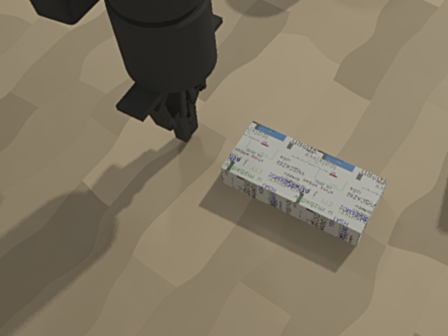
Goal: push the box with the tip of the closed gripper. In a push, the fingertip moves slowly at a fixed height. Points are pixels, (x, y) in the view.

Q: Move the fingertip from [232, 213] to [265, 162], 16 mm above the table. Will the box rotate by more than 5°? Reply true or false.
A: true
